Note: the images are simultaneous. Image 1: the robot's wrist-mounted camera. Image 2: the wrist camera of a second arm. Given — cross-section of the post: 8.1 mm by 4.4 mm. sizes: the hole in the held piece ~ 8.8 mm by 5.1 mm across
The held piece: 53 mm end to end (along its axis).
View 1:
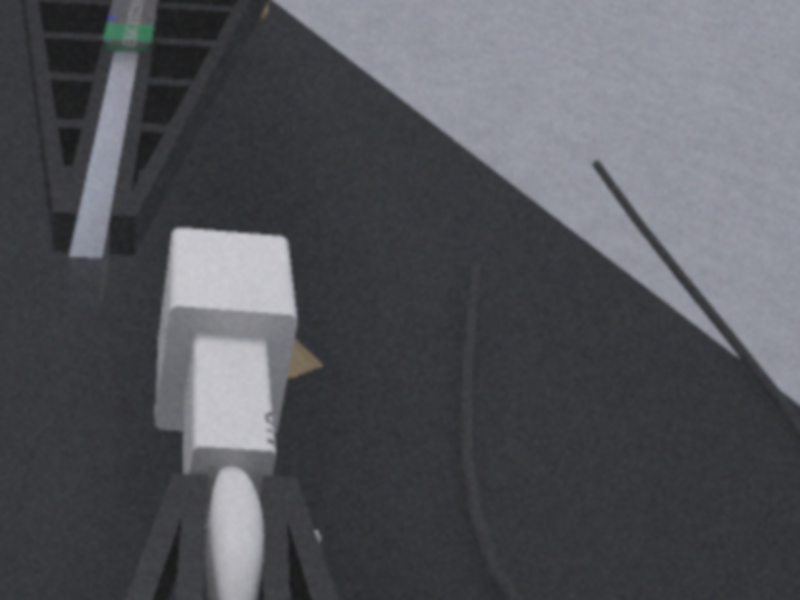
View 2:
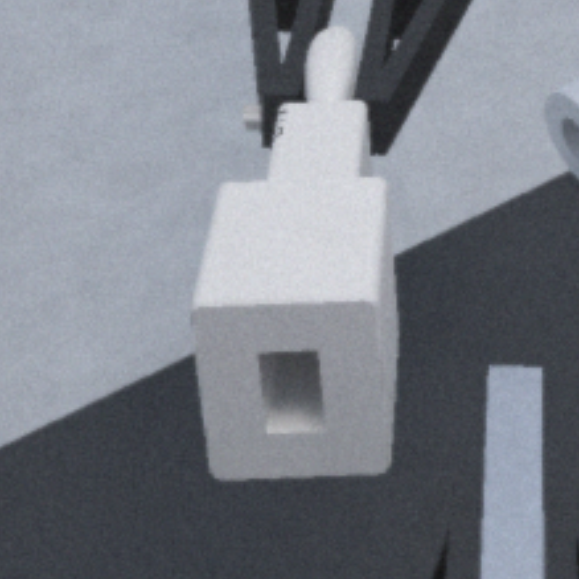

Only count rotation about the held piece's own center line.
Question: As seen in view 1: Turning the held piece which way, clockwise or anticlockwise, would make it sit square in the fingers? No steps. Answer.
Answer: Anticlockwise
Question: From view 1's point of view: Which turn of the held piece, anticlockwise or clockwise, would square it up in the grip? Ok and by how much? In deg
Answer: Anticlockwise, 5.0°
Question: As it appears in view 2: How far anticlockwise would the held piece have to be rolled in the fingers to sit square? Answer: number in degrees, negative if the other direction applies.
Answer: -5.0
